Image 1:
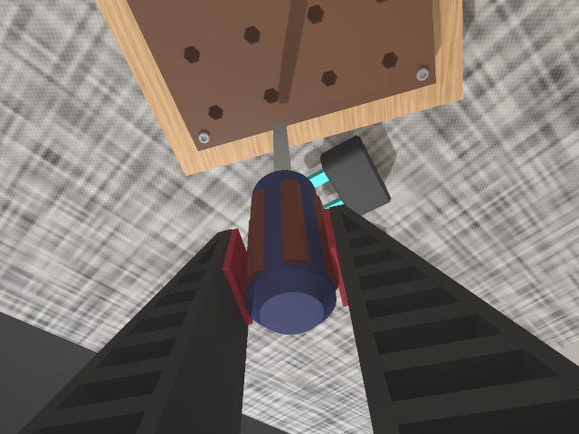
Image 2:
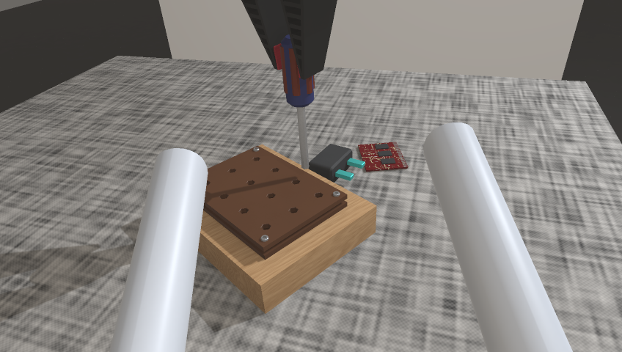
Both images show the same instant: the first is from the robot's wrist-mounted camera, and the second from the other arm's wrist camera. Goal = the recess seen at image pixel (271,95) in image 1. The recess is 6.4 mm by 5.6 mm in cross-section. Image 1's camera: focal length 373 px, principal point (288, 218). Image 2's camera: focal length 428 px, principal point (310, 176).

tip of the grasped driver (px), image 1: (279, 126)
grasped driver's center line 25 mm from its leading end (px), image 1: (281, 153)
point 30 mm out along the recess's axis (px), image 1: (271, 123)
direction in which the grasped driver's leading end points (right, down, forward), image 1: [-0.04, -0.59, 0.81]
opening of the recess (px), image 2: (295, 181)
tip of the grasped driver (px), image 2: (305, 167)
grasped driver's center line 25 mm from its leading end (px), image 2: (303, 138)
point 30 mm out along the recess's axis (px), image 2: (292, 147)
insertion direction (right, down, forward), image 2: [0.05, 0.83, 0.55]
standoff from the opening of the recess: 7 mm
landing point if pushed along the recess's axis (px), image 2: (305, 175)
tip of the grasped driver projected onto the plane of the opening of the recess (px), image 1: (279, 119)

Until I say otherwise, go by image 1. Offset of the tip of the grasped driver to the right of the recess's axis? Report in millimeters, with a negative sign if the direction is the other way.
3

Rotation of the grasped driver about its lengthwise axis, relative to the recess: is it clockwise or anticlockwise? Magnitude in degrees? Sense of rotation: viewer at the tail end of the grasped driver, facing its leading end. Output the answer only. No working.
2° clockwise

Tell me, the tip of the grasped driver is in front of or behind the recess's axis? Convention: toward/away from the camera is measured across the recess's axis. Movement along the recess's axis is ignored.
behind

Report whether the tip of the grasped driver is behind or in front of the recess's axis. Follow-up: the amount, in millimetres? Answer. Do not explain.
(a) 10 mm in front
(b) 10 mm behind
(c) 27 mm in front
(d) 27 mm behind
b

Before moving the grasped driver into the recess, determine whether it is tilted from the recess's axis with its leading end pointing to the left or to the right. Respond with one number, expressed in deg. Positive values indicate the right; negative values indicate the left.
-1

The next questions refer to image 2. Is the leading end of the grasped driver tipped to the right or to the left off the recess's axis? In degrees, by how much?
0°
